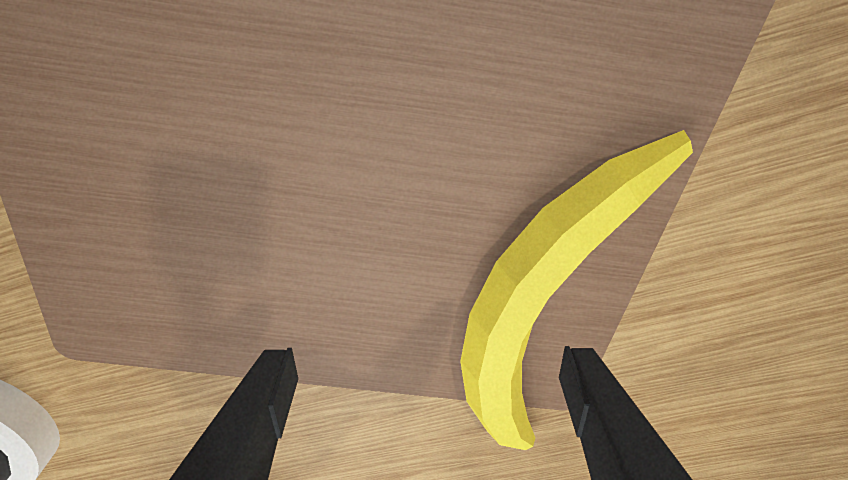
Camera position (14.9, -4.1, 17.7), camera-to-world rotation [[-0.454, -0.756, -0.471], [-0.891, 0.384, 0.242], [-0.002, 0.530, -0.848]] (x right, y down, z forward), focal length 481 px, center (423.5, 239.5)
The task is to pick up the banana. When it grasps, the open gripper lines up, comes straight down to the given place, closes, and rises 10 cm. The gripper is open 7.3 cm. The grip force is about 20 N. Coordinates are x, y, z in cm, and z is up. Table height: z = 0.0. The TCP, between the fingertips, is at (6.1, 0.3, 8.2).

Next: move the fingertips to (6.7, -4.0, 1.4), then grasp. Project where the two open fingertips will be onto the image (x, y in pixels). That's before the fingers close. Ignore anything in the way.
(424, 175) and (623, 174)

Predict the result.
A finger hits the banana on the way in.

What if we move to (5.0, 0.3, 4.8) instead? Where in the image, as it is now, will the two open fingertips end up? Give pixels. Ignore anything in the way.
(337, 309) and (547, 308)

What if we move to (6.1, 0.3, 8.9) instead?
(289, 381) and (567, 380)

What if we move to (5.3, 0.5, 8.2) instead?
(305, 384) and (562, 382)

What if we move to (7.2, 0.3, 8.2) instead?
(272, 337) and (548, 335)

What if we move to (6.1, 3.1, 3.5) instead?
(261, 292) and (457, 290)

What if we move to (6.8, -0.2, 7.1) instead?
(303, 312) and (559, 311)

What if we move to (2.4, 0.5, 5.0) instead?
(368, 362) and (566, 361)

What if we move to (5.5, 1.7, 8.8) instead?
(259, 406) and (521, 405)
